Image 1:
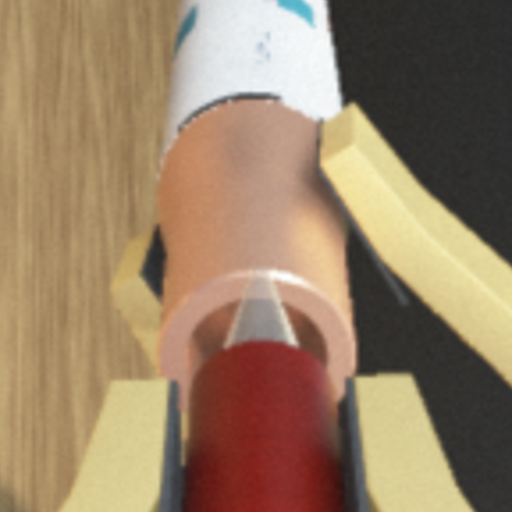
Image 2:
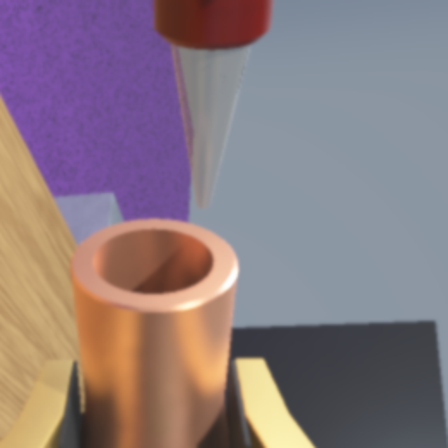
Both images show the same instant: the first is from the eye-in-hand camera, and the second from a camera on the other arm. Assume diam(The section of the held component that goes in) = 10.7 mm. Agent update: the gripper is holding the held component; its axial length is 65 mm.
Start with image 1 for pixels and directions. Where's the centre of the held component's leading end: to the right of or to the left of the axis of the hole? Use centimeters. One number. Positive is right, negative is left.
+0.06

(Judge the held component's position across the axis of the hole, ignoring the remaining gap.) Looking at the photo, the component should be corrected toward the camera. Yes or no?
No

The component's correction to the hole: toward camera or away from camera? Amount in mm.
Away from camera, 13.5 mm.

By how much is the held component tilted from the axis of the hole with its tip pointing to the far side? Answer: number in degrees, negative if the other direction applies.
-1

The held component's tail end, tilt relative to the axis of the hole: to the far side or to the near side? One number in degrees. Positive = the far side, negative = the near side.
+1
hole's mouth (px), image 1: (256,360)
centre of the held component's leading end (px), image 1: (260,275)
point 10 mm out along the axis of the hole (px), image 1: (257,406)
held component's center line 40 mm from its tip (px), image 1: (263,499)
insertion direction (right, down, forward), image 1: [-0.02, -0.62, 0.79]
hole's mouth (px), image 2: (153,259)
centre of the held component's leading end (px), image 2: (203,205)
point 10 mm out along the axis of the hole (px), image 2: (153,195)
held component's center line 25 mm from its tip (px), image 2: (211,23)
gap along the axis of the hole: 0.28 cm
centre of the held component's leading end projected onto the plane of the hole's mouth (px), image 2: (202,221)
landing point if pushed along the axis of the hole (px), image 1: (259,263)

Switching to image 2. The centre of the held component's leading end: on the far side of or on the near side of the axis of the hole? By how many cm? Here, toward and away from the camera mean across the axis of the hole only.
far side, 1.14 cm

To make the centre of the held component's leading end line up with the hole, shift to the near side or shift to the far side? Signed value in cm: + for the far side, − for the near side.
-1.14

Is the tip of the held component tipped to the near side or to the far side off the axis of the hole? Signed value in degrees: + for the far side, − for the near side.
+1
